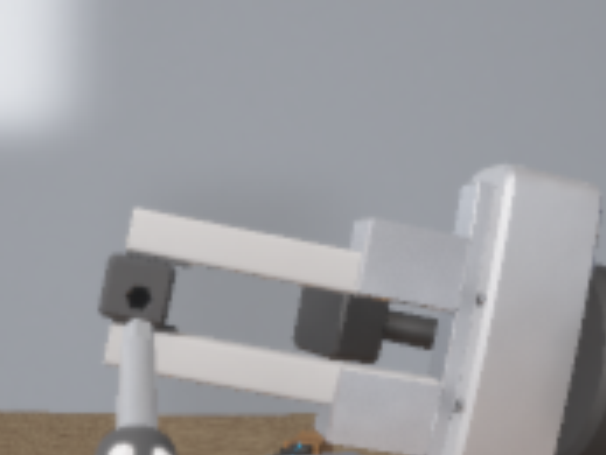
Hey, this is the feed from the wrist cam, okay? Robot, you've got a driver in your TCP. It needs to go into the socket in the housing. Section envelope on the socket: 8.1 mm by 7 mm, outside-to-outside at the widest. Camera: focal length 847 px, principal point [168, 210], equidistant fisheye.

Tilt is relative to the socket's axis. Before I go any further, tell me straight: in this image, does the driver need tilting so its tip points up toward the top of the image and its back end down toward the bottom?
No

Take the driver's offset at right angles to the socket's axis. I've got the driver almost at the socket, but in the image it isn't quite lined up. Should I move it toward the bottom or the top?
top

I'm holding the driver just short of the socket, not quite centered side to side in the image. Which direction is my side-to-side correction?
Rightward.

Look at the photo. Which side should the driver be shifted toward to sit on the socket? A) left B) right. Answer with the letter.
B

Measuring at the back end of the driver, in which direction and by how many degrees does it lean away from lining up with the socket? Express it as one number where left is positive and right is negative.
+2°

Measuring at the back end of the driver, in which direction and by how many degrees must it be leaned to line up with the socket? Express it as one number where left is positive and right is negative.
-2°

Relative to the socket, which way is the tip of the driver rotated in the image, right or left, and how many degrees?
Right, 2 degrees
